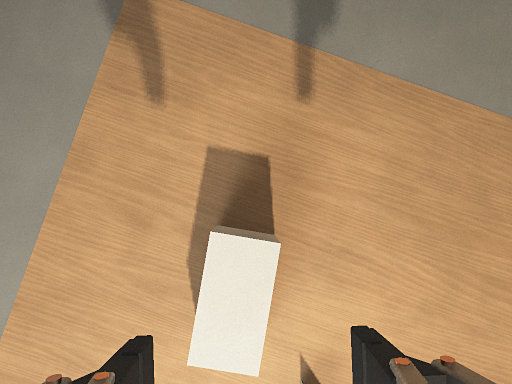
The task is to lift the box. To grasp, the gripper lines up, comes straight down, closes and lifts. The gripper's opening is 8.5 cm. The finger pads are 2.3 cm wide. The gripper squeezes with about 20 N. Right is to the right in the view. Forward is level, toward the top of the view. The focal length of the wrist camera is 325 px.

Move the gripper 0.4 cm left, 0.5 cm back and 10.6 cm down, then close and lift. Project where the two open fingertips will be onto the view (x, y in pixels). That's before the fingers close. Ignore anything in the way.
[189, 299] and [302, 294]

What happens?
It's held firmly, and lifts cleanly.
